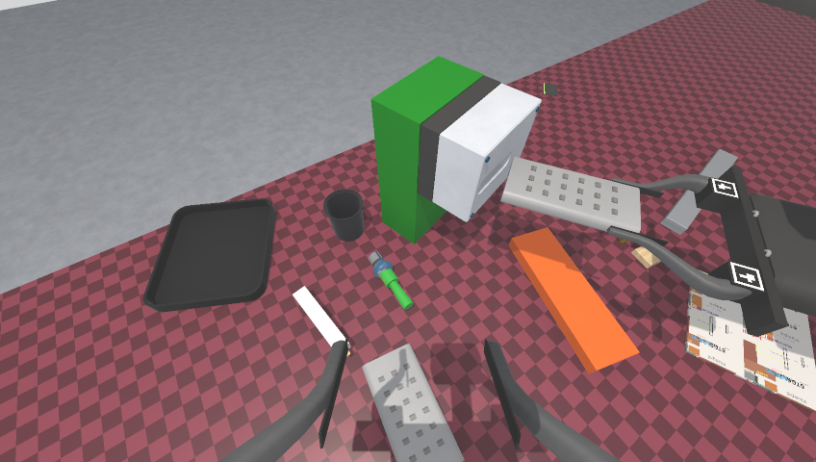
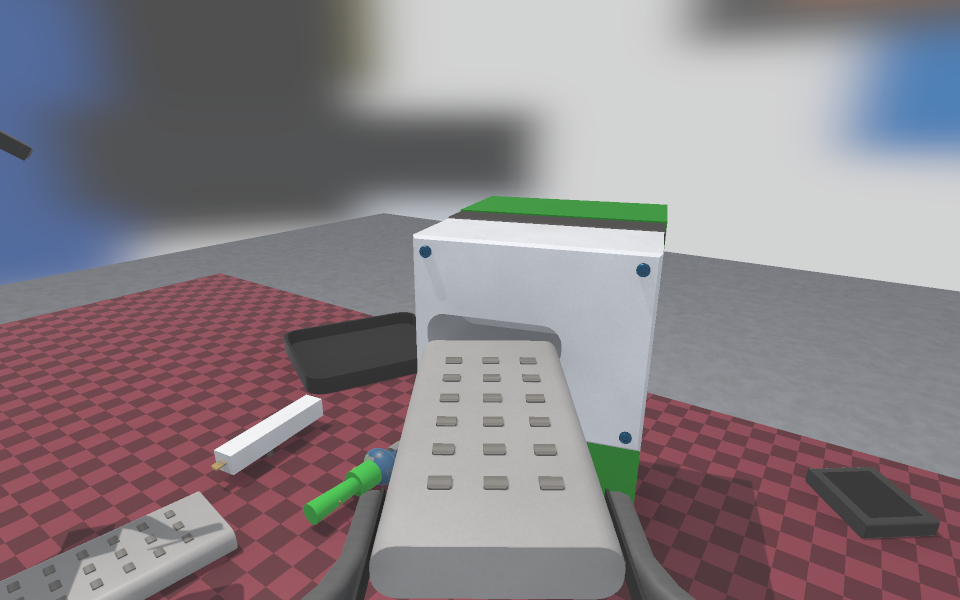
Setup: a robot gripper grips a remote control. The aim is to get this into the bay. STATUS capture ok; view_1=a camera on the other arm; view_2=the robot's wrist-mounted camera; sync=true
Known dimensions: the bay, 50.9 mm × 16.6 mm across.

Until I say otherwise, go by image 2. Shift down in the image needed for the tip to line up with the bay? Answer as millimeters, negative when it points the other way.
-1.4
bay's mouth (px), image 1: (495, 172)
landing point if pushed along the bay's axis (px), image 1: (496, 172)
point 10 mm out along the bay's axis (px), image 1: (506, 178)
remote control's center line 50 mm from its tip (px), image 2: (492, 436)
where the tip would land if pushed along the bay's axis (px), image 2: (497, 345)
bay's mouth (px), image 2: (491, 341)
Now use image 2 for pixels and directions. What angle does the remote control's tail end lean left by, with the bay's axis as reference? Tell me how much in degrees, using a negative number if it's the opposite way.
-18
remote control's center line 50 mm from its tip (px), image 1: (572, 195)
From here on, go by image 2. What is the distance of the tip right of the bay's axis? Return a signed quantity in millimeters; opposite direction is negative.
+2.3
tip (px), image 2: (489, 356)
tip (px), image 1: (507, 178)
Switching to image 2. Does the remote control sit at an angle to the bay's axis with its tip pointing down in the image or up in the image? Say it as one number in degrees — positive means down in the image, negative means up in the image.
0
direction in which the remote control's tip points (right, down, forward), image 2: [0.00, -0.32, 0.95]
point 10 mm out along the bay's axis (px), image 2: (483, 351)
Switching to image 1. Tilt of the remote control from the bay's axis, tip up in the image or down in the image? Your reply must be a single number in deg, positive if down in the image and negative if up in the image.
+12
